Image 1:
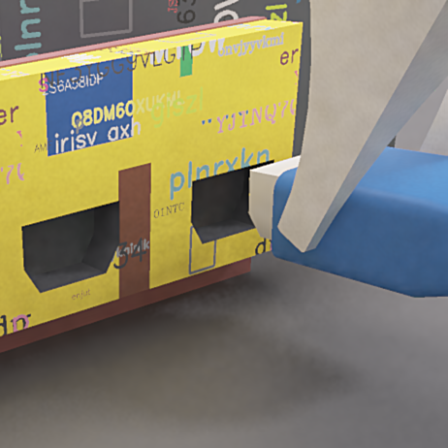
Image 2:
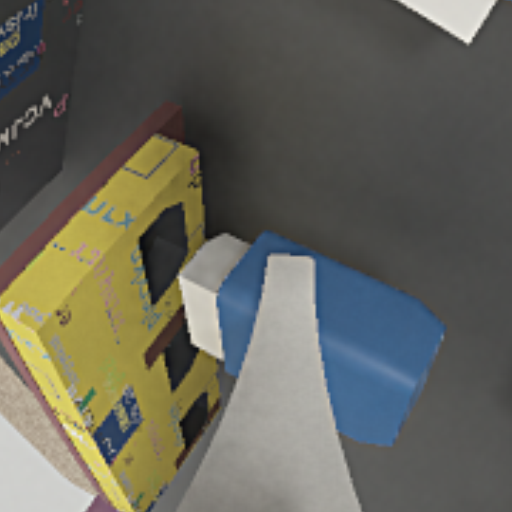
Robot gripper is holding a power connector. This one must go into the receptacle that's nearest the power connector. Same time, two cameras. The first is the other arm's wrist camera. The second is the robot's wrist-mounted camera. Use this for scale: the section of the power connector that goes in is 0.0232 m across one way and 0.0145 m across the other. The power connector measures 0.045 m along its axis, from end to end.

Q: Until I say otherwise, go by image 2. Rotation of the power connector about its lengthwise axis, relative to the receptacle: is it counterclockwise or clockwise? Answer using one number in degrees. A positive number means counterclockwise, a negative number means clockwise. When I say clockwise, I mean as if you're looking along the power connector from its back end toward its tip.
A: 1
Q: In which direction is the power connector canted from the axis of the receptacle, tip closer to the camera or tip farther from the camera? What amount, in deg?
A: 2° farther
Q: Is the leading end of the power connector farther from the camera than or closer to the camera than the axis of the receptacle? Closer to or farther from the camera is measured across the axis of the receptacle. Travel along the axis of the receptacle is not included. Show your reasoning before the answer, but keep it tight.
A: Image 2: tip at [206, 284], receptacle at [166, 251]
Image 1: tip at [288, 193], receptacle at [232, 203]
Let g be the gap along the axis, d the offset away from image 2's camera, and s the offset downward in image 2
s ≈ 2.5 mm
In image 2 it looks 9.7 mm out along the axis: 0.91 g + 0.42 d = 9.7
In image 1 it looks -5.2 mm across the axis (down is positive): 0.81 d - 0.58 s = -5.2
Solving: g = 12.8 mm, d = -4.6 mm
=> Closer
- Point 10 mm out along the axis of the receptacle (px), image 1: [266, 213]
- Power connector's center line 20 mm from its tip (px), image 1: [373, 211]
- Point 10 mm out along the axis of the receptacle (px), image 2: [206, 271]
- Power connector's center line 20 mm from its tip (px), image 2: [296, 330]
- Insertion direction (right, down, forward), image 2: [-0.86, -0.40, 0.31]
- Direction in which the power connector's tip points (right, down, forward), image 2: [-0.85, -0.40, 0.35]
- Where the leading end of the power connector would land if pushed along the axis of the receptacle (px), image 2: [152, 257]
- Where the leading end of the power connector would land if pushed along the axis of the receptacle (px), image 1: [243, 180]
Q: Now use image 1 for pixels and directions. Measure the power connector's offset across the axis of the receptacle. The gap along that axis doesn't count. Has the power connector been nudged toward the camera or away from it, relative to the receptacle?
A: Away from it
